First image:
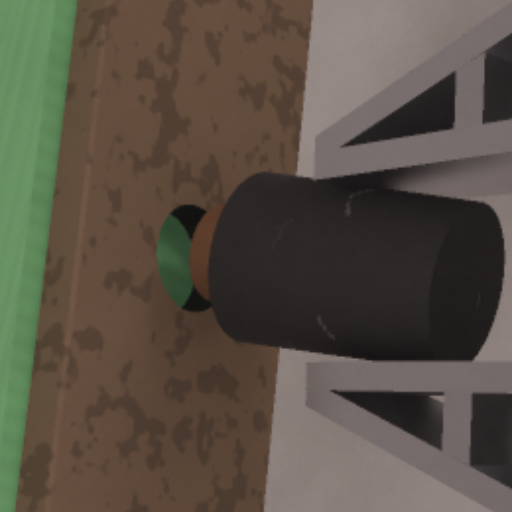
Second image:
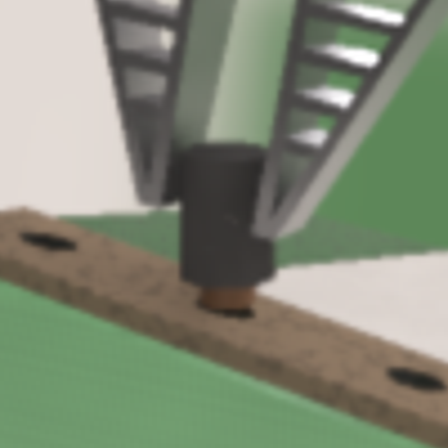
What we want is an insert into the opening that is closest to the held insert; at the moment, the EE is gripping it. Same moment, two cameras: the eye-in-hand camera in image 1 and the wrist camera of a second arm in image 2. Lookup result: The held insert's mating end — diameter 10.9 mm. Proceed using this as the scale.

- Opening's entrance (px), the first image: [193, 258]
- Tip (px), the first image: [216, 252]
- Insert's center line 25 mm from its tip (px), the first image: [425, 281]
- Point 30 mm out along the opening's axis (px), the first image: [434, 226]
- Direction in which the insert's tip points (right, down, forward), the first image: [-0.75, -0.19, 0.63]
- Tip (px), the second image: [228, 300]
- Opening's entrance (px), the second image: [225, 308]
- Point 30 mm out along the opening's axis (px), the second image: [261, 159]
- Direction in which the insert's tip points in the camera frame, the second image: [-0.04, 0.96, 0.28]
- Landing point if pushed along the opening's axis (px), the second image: [225, 310]
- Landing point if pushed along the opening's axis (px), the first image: [202, 254]

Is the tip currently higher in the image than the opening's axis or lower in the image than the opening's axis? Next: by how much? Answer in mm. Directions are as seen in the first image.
Higher, 0.3 mm

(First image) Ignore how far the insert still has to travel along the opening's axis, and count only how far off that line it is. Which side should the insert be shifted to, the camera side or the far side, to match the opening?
The camera side, 1.7 mm.

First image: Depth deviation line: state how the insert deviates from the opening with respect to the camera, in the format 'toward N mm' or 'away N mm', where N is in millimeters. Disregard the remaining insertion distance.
away 1.7 mm

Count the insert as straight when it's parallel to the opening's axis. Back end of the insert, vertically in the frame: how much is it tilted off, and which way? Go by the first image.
13°, down

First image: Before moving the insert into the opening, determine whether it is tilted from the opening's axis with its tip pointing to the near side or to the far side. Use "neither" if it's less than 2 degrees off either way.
Near side

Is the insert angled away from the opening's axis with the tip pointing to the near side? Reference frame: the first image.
Yes

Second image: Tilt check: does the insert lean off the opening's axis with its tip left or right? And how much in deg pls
Right, 13 degrees

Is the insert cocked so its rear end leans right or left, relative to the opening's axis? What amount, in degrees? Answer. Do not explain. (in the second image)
Left, 13 degrees

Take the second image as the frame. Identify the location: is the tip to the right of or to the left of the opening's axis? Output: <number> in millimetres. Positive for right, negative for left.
0.2
